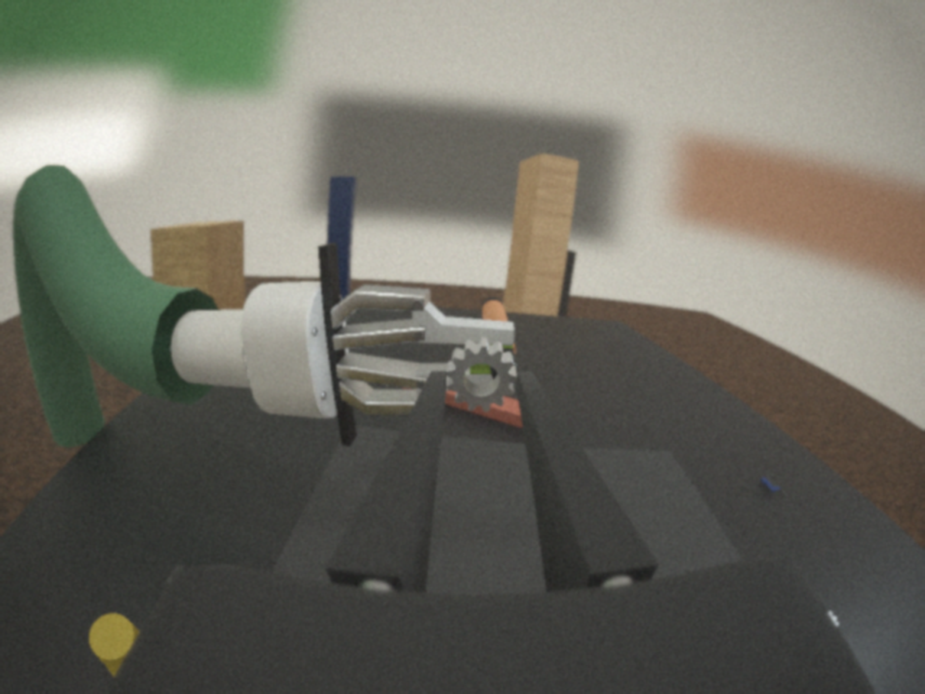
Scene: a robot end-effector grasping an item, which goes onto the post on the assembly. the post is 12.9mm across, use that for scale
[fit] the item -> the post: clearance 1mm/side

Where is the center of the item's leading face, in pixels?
(481, 369)
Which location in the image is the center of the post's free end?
(504, 373)
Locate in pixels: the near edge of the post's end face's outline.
(503, 364)
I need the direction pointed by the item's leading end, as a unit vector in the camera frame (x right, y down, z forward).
[0.04, -0.32, 0.95]
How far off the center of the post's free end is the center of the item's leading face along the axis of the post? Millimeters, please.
3.6 mm
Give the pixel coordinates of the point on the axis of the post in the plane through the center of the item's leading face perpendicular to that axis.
(505, 376)
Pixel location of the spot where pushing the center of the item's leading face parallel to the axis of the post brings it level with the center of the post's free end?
(481, 366)
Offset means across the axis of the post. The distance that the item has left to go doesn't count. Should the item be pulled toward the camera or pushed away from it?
pushed
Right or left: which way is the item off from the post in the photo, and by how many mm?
Left, 10.2 mm
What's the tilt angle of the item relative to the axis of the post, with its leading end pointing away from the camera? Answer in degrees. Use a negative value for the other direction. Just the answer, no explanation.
2.0
